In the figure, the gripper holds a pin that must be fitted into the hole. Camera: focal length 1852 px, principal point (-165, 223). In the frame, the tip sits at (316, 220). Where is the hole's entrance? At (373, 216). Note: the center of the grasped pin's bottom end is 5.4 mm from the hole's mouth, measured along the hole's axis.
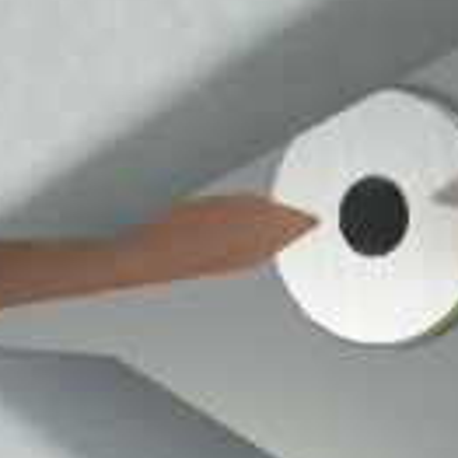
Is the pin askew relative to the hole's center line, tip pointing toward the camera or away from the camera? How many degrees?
0 degrees
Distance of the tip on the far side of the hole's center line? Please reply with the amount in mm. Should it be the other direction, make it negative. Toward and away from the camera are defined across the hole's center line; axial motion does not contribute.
+0.3
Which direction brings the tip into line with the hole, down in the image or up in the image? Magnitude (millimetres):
0.4 mm up
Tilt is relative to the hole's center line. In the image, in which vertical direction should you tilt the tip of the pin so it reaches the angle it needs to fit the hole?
Down
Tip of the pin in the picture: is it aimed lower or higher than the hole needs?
higher
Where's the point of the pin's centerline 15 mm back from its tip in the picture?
(149, 244)
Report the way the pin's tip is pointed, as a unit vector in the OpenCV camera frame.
[0.78, -0.09, 0.62]
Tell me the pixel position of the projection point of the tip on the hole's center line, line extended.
(320, 214)
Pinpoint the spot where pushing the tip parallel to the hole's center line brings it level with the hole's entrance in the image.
(368, 222)
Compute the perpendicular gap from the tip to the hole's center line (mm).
0.5
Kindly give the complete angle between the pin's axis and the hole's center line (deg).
6
